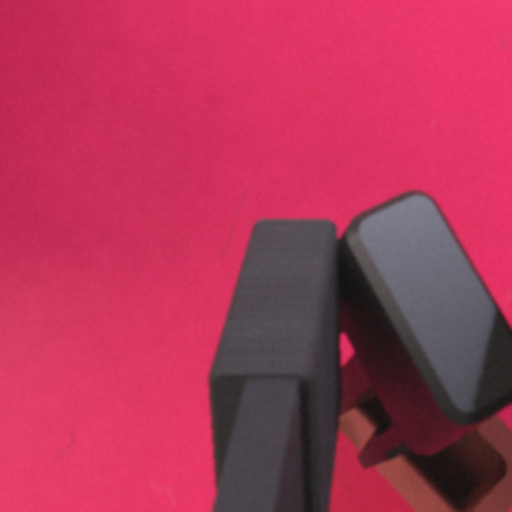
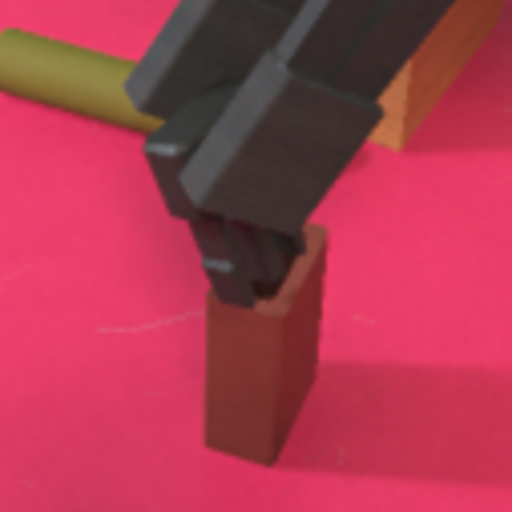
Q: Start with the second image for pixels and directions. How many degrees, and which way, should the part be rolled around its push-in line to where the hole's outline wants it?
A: 16° counterclockwise.
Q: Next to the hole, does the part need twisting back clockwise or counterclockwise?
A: counterclockwise
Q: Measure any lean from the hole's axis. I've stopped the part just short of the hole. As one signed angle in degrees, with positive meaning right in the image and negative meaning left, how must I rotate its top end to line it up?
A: 20°
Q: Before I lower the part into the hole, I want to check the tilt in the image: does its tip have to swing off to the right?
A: No
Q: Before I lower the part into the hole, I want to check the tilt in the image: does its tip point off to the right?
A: Yes
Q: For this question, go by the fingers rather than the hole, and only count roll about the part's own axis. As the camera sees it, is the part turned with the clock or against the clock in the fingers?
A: against
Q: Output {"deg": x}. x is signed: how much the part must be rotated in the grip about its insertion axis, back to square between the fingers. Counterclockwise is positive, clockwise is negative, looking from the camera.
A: {"deg": -32}
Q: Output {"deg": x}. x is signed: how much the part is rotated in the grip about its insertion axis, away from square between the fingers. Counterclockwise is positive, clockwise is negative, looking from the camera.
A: {"deg": 32}
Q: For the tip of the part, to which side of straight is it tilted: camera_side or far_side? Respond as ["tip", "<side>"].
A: ["tip", "camera_side"]
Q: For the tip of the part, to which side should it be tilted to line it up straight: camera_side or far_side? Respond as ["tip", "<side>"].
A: ["tip", "far_side"]
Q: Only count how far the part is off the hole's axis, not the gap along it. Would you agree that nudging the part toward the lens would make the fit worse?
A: Yes
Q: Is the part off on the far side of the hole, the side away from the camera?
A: No
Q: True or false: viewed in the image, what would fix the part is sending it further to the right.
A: True
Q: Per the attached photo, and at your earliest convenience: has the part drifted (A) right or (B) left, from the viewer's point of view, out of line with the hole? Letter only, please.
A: B
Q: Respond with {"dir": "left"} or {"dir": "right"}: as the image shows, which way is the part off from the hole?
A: {"dir": "left"}
